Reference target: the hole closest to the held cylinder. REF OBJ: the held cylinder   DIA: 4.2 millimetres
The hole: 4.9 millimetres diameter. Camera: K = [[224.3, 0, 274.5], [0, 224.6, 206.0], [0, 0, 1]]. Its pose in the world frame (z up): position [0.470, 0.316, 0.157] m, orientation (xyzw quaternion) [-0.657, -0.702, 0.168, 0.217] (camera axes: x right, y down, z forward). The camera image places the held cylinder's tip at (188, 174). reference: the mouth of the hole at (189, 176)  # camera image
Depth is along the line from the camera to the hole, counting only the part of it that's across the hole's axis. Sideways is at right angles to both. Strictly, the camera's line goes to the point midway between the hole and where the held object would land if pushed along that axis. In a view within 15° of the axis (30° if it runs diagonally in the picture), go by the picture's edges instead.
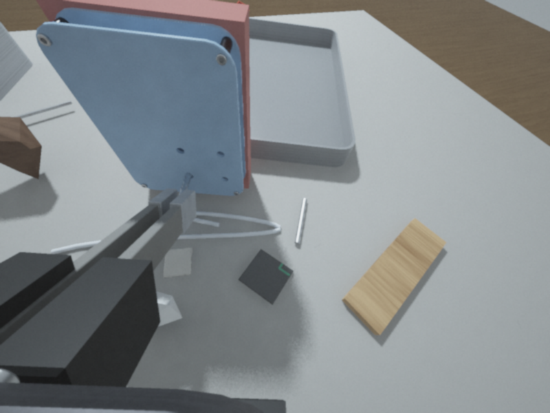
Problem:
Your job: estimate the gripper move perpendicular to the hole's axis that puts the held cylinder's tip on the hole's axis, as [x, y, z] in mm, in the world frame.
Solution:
[0.0, 0.2, -2.3]

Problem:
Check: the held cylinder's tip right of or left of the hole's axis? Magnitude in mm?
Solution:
1.1 mm left

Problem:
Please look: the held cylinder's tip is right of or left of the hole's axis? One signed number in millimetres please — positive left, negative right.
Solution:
+1.1

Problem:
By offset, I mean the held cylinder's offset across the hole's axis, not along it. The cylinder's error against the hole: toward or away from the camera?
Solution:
Toward

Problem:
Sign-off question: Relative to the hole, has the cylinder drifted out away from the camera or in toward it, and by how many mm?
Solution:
In toward the camera, 2.1 mm

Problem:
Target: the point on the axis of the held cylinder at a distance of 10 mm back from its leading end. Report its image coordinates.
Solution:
(185, 185)

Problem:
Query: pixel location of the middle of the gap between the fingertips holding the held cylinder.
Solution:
(181, 202)

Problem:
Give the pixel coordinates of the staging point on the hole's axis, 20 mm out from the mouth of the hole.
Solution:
(182, 200)

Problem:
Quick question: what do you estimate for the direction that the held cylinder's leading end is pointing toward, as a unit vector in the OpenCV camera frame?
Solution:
[0.04, -0.85, 0.53]

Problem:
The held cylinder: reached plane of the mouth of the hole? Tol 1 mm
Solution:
Yes

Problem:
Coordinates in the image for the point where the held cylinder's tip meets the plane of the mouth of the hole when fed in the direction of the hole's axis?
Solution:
(188, 174)
